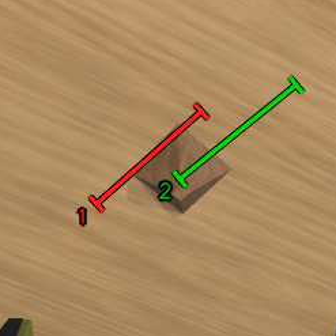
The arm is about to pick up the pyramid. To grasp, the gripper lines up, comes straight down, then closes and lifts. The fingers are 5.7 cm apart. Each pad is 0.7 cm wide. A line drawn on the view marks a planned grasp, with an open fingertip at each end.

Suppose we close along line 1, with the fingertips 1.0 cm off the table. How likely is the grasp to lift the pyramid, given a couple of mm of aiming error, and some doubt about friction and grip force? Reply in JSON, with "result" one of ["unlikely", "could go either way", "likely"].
{"result": "unlikely"}
